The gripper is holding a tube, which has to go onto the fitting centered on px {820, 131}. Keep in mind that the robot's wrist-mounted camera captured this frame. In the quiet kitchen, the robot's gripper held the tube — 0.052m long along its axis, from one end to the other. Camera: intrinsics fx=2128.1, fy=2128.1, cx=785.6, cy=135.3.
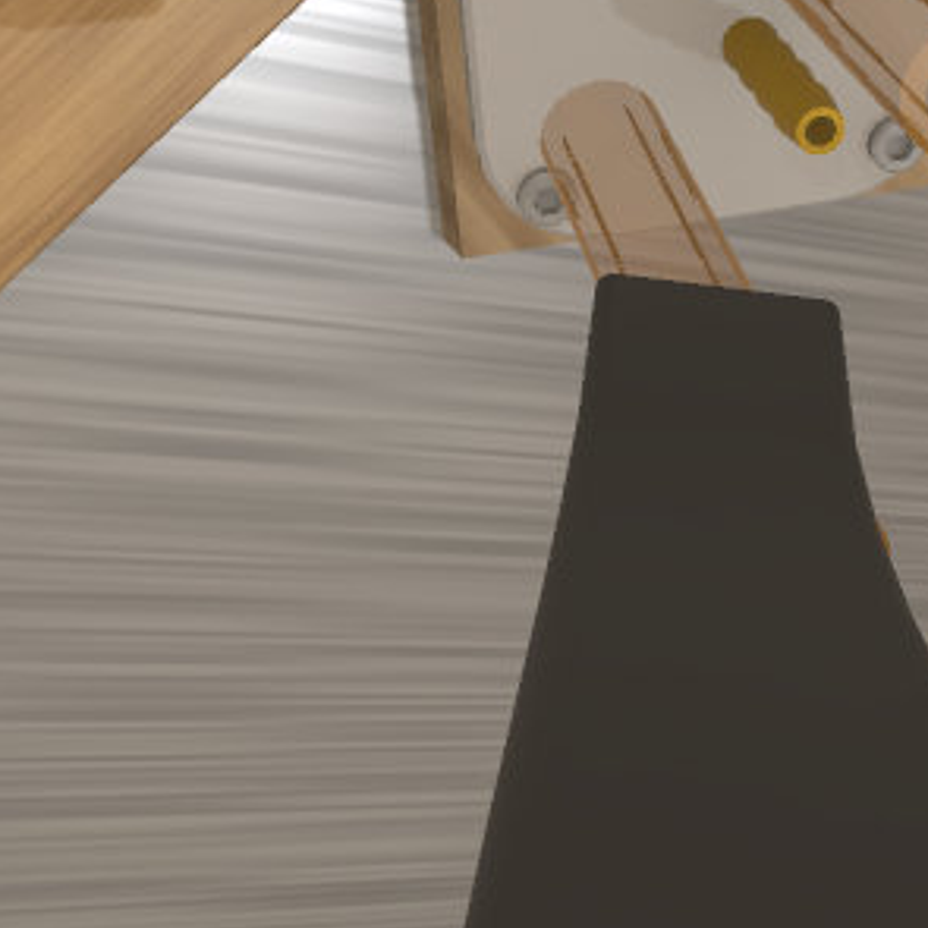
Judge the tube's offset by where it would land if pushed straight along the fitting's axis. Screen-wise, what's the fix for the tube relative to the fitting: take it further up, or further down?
Take it further down on the screen.

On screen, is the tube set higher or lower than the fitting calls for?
higher

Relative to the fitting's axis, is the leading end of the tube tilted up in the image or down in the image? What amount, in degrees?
5° up

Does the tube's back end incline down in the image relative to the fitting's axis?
yes

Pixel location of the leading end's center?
x=600, y=133

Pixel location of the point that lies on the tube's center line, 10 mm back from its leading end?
x=630, y=197

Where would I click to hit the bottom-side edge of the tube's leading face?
x=600, y=187

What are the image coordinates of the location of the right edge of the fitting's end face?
x=845, y=128

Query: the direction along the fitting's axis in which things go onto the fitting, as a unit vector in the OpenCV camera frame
[-0.29, -0.37, 0.88]

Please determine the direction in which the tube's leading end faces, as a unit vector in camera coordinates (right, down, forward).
[-0.29, -0.45, 0.84]

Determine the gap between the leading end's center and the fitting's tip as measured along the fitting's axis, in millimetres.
3.2

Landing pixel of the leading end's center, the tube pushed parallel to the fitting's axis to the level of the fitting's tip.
x=591, y=118

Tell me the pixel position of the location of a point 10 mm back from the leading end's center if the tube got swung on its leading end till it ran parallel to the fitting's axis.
x=629, y=186
